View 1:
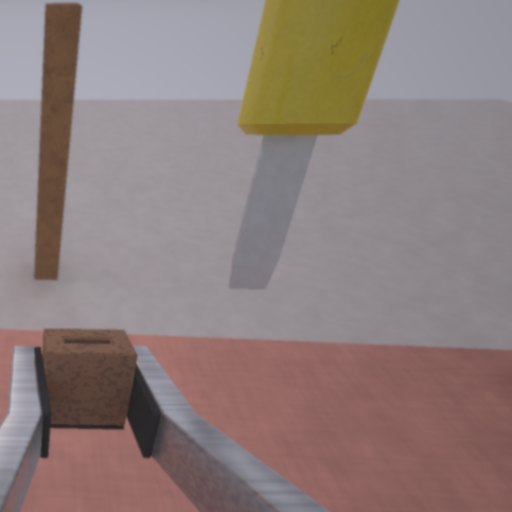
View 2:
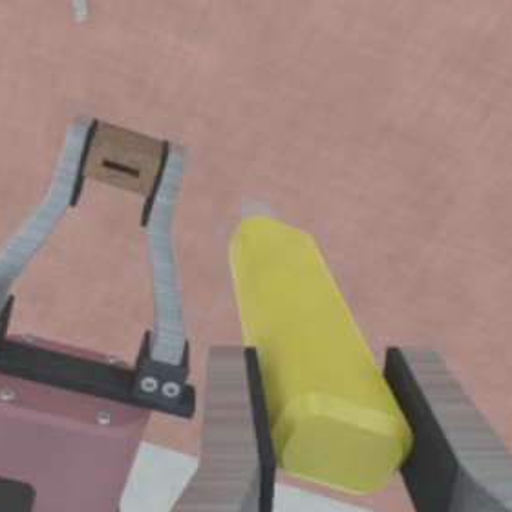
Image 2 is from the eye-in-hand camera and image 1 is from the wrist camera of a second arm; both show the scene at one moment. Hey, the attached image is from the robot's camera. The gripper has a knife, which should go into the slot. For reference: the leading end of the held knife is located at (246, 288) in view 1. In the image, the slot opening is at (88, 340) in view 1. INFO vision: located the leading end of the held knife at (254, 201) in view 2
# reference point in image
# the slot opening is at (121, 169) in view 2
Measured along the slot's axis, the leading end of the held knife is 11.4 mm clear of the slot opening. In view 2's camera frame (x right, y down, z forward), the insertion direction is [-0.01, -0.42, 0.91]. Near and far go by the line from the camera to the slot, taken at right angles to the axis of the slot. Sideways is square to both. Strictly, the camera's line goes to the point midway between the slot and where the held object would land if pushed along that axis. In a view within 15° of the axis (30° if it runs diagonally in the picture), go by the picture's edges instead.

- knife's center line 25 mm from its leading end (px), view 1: (276, 182)
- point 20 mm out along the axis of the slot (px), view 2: (115, 190)
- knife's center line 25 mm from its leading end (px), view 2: (265, 232)
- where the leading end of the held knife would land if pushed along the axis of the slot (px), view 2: (250, 188)
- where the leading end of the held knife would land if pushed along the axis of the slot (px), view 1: (234, 329)

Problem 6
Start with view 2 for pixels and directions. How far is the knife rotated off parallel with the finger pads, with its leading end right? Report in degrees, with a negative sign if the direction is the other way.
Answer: -1

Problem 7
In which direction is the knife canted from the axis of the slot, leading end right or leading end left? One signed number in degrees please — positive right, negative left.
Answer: 0

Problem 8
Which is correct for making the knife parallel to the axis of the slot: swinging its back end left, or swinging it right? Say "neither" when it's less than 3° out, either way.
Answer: neither

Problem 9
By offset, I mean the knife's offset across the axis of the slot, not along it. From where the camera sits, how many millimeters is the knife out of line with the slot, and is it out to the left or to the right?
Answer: 38.6 mm, to the right

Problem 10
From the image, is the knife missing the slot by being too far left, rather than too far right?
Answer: No

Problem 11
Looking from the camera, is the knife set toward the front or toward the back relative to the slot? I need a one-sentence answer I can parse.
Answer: It is set toward the back.

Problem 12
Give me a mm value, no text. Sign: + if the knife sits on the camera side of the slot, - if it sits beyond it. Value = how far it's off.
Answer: -7.7

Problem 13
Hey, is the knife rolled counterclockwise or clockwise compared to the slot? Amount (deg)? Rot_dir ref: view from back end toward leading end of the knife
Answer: 3° clockwise

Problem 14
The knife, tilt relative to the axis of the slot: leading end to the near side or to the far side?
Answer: far side

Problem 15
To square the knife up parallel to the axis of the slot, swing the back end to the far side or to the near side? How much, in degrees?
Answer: 2° to the far side

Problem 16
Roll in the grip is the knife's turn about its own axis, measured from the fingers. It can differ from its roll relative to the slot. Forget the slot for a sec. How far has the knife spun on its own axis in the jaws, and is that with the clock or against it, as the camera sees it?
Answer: 21 degrees with the clock

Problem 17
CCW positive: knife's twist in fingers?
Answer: -21°
